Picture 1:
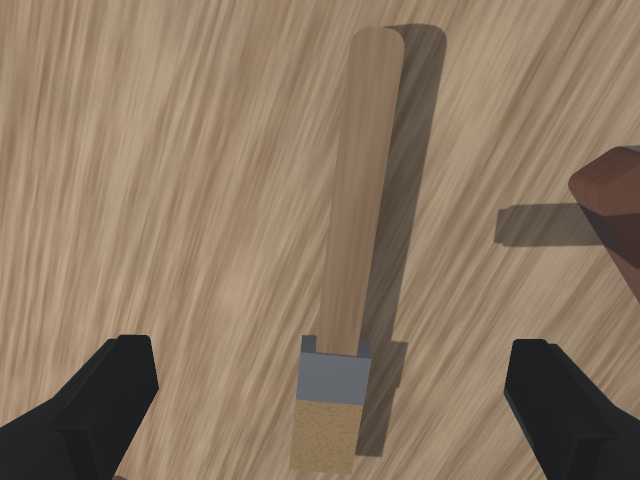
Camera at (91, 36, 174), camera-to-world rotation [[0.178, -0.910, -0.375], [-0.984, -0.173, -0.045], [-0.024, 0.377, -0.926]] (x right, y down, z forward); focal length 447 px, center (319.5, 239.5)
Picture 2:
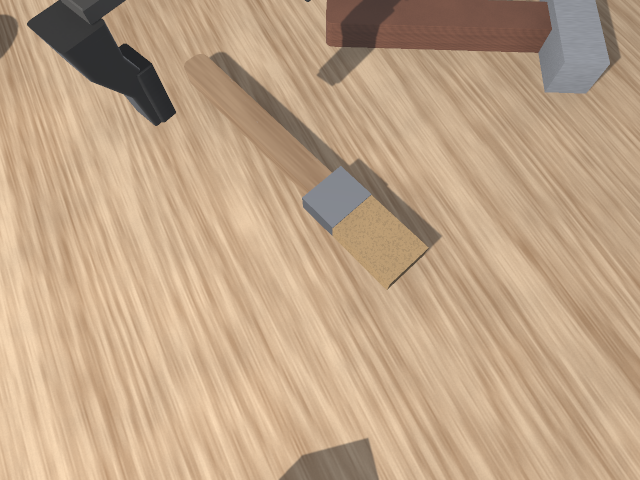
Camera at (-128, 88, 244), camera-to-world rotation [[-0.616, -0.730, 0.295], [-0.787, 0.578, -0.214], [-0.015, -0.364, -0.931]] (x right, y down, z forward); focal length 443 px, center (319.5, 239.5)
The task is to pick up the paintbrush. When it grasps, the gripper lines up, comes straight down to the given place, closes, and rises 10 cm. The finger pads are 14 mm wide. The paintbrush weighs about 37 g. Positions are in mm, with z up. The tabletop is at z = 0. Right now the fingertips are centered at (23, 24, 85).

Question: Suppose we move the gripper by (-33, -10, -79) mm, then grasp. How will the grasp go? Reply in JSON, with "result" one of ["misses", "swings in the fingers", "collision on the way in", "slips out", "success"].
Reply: {"result": "success"}
